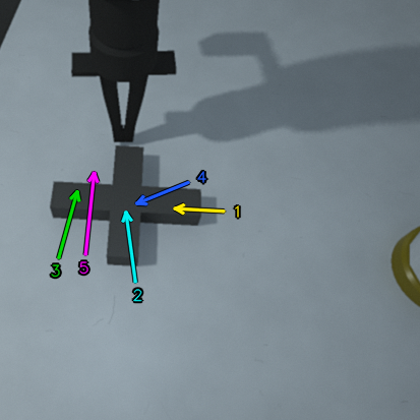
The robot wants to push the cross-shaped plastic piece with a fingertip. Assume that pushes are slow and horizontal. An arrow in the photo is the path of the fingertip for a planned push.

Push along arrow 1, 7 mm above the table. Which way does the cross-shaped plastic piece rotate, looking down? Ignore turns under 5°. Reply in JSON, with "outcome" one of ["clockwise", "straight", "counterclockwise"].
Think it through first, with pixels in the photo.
The push goes from [223, 211] to [175, 208].
In the photo, it goes mostly left.
The center of mass is at [126, 203].
The push's line passes through the center of mass.
Pushing left, through the center of mass, slides it with almost no turn.
Answer: {"outcome": "straight"}
